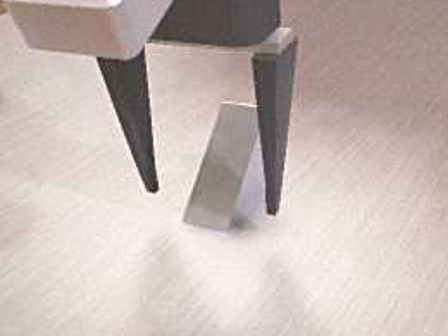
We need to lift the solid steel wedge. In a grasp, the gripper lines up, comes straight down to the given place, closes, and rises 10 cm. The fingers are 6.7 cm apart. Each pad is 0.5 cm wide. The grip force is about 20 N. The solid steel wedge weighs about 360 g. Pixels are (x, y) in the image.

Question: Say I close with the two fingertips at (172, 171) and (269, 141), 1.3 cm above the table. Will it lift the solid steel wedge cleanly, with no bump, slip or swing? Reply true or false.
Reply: false
